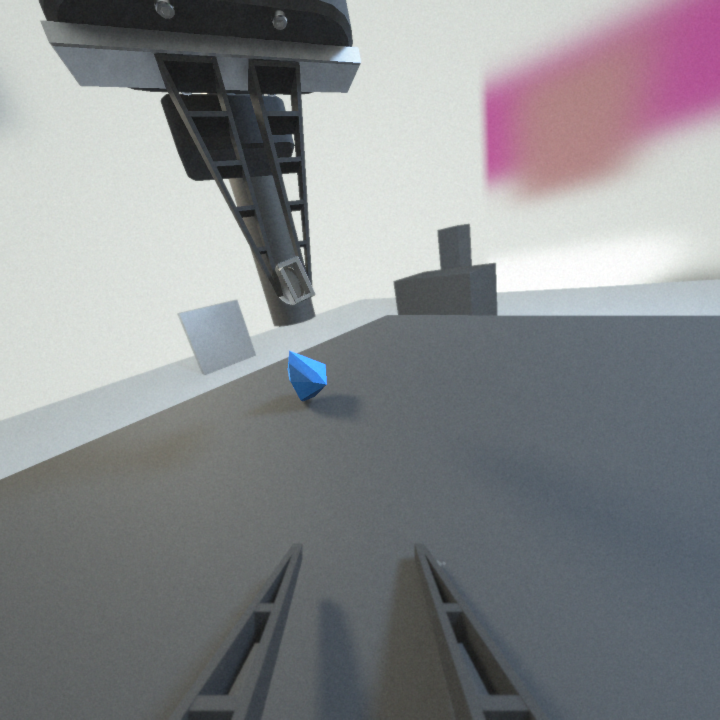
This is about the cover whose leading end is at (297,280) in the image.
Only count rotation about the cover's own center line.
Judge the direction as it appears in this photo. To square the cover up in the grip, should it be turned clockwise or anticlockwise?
Clockwise
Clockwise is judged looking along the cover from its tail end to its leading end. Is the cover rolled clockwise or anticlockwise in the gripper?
Clockwise
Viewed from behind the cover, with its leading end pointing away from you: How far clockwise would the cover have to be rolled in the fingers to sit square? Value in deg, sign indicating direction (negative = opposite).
-10.6
